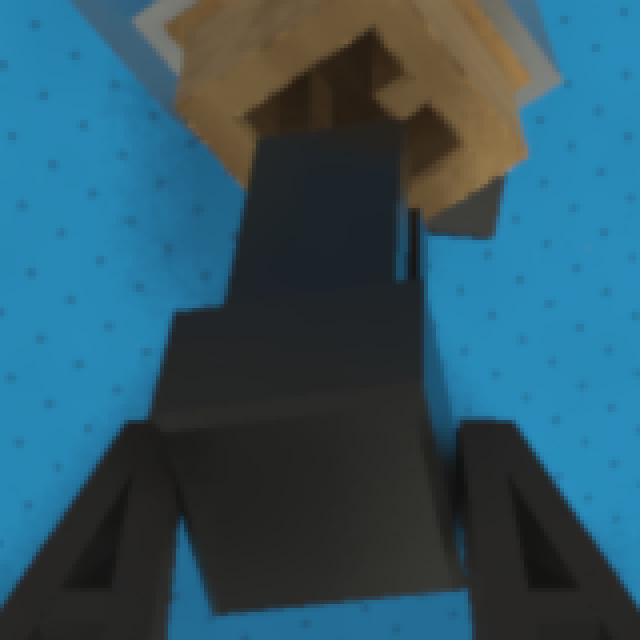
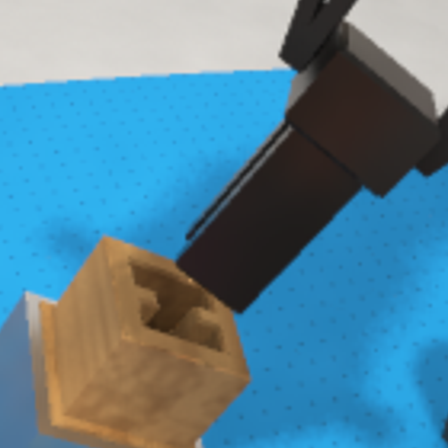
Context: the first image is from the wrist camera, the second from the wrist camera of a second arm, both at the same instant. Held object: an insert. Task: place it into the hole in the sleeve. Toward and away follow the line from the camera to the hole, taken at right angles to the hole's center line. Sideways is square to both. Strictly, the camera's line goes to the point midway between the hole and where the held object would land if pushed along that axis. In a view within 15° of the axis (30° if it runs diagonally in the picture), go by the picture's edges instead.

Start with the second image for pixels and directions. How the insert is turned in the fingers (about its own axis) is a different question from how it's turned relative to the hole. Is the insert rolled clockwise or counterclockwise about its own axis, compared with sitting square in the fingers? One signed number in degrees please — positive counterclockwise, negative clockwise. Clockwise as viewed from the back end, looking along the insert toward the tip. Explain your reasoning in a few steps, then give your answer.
Across its tip, its midline runs from (183, 251) to (238, 295)
Square in the fingers, that would run from (184, 249) to (236, 297)
So it's rolled about 12° counterclockwise
Answer: 12
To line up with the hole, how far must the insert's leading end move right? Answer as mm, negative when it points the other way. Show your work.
Tip at (210, 273), hole at (178, 305)
Gap along the axis ≈ 8.2 mm
Pushed straight in, it lands at (185, 304)
Its miss has a component of 6.0 px right
Scale that way ≈ 5.59 px/mm
Offset = 6.0 / 5.59 = 1.1 mm
Answer: -1.1
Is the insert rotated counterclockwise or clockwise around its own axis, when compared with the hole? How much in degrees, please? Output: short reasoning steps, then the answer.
Across its tip, its midline runs from (183, 251) to (238, 295)
Matched to the hole, that would run from (183, 260) to (237, 286)
So it's rolled about 25° clockwise
Answer: Clockwise, 25°
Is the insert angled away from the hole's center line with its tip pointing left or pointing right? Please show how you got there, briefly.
Tip at (210, 273)
30 mm back along its center line: (321, 152)
If it were straight, that would be at (310, 146)
The difference has a component of 12.2 px right
At about 6.17 px/mm, that's 12.2 / 6.17 = 2.0 mm
Its back end leans asin(2.0 / 30) = 4° that way, so its tip points left
Answer: Left
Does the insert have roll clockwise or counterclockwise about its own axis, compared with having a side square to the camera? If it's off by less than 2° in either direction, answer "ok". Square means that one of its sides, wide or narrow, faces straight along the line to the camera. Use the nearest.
Counterclockwise
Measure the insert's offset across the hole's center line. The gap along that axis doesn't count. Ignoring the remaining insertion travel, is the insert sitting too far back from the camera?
Yes.
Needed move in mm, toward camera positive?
1.8 mm
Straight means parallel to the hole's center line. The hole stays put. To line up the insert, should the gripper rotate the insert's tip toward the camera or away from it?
Rotate the tip 3° away from the camera.
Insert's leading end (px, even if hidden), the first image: (344, 185)
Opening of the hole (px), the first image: (352, 133)
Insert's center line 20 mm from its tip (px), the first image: (332, 298)
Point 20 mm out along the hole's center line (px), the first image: (356, 227)
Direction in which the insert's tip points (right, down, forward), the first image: [0.06, -0.49, 0.87]
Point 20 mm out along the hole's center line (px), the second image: (240, 225)
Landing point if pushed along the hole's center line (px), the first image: (343, 149)
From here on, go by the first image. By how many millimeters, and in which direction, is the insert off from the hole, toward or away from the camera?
1.8 mm away from the camera
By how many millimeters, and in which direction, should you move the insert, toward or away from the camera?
1.8 mm toward the camera
